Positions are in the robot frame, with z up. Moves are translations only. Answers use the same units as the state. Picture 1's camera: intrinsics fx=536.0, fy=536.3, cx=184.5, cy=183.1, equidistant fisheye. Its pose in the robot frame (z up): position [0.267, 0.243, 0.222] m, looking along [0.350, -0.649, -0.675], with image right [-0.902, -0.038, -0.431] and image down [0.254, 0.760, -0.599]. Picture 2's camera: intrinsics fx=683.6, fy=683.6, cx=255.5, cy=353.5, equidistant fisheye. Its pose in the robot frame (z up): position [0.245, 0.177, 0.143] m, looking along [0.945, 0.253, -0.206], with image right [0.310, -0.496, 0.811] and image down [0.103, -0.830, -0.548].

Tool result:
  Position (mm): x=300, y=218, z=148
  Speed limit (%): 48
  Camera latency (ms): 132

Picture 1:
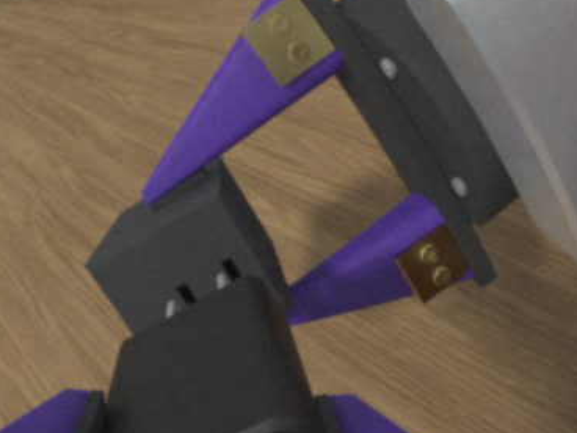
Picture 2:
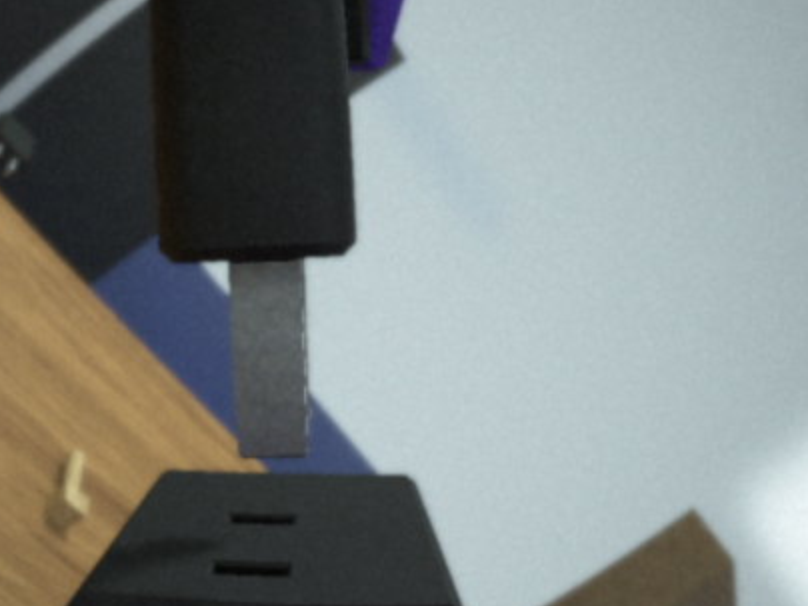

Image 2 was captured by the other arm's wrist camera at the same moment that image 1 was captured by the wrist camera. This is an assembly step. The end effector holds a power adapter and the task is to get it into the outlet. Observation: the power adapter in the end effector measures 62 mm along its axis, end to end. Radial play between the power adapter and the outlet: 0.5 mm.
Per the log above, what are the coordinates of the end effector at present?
x=300, y=218, z=148

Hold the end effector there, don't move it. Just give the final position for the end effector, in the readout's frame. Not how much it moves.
x=300, y=218, z=148
